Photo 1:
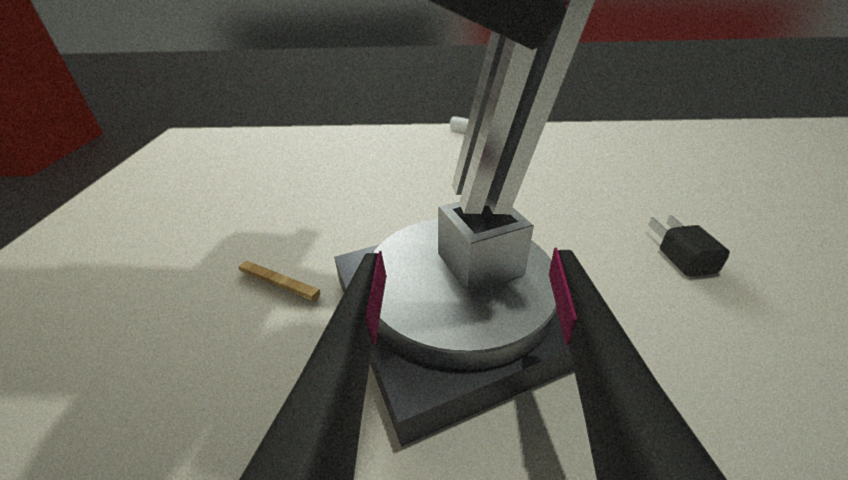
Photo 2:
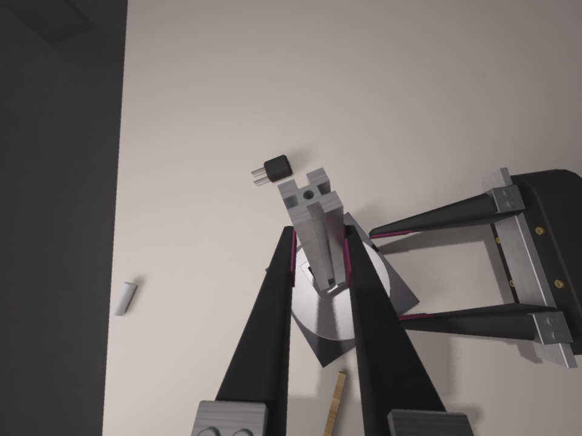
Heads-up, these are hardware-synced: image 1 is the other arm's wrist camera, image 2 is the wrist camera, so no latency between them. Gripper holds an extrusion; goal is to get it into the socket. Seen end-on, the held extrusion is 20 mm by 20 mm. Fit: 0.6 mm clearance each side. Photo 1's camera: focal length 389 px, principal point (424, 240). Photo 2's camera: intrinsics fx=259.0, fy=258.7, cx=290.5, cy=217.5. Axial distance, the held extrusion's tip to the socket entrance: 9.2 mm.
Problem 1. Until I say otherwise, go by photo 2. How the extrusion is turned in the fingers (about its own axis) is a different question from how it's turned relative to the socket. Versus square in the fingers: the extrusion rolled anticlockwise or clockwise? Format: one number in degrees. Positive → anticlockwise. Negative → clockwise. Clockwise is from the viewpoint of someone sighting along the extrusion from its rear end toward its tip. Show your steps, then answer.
Across its tip, its midline runs from (315, 278) to (339, 268)
Square in the fingers, that would run from (314, 274) to (340, 273)
So it's rolled about 21° anticlockwise
Answer: 21

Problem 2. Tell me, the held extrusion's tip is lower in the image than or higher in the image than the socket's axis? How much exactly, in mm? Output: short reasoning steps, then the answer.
Tip at (327, 273), socket at (325, 271)
Gap along the axis ≈ 9.2 mm
Pushed straight in, it lands at (328, 274)
Its miss has a component of 3.2 px toward the bottom of the picture
Scale that way ≈ 1.28 px/mm
Offset = 3.2 / 1.28 = 2.5 mm
Answer: lower, 2.5 mm

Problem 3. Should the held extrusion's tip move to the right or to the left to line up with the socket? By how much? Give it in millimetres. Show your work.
Tip at (327, 273), socket at (325, 271)
Gap along the axis ≈ 9.2 mm
Pushed straight in, it lands at (328, 274)
Its miss has a component of 2.8 px to the right
Scale that way ≈ 1.26 px/mm
Offset = 2.8 / 1.26 = 2.2 mm
Answer: left, 2.2 mm

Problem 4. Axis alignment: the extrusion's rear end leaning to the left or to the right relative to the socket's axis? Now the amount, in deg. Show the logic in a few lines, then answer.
Tip at (327, 273)
50 mm back along its center line: (322, 250)
If it were straight, that would be at (321, 267)
The difference has a component of 1.4 px to the right
At about 1.7 px/mm, that's 1.4 / 1.7 = 0.8 mm
Its rear end leans asin(0.8 / 50) = 1° that way, so its tip points to the left
Answer: right, 1°

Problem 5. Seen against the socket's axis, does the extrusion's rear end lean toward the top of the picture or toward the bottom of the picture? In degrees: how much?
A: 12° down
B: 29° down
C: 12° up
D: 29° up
C

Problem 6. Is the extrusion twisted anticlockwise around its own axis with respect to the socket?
no

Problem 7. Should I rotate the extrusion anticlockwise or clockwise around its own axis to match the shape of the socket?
anticlockwise
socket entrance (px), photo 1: (484, 215)
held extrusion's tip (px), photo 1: (479, 199)
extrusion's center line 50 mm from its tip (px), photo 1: (518, 79)
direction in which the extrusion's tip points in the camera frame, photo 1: [-0.17, 0.75, 0.64]
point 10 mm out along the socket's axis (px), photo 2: (324, 270)
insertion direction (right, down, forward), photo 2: [0.21, 0.27, 0.94]
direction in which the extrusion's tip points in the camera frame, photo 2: [0.19, 0.46, 0.87]
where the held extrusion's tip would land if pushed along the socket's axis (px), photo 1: (478, 217)
